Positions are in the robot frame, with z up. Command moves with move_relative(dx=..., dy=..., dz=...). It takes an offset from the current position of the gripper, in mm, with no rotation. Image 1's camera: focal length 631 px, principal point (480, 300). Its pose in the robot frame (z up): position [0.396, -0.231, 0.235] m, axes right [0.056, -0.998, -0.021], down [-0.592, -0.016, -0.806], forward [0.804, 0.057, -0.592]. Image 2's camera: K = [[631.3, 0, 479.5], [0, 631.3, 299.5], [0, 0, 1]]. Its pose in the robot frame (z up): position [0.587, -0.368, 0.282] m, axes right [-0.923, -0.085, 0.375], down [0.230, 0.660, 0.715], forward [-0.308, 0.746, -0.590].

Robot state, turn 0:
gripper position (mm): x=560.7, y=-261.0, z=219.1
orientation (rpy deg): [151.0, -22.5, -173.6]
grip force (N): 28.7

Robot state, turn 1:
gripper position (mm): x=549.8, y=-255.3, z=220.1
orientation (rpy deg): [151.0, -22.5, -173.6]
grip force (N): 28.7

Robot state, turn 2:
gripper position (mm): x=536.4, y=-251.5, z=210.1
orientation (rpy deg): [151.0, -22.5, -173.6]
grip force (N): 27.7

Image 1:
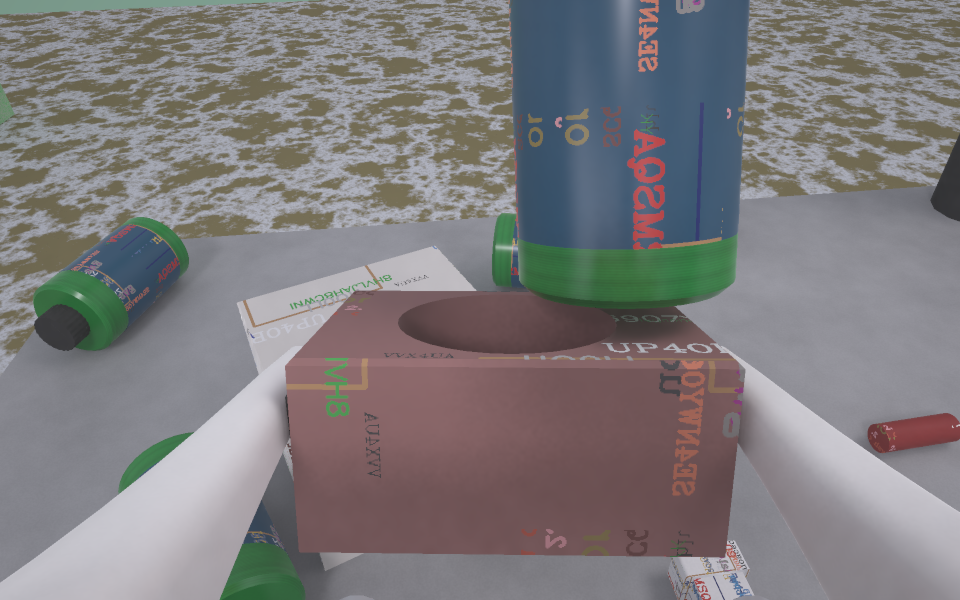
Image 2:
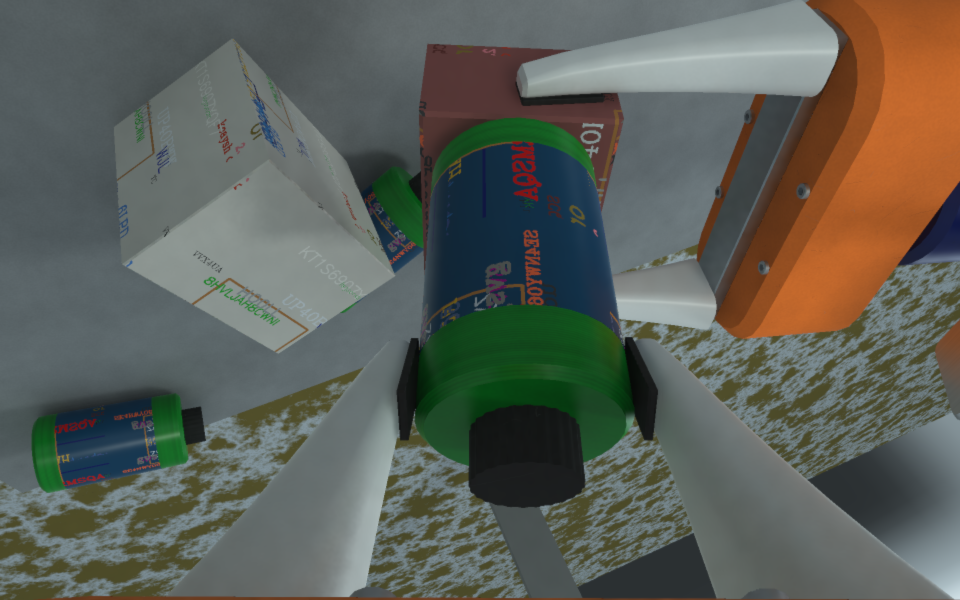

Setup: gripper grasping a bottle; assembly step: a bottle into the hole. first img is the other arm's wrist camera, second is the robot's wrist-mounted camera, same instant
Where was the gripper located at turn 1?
x=549.8, y=-255.3, z=220.1

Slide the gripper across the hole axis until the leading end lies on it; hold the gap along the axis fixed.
move_relative(dx=-2.8, dy=25.9, dz=1.1)
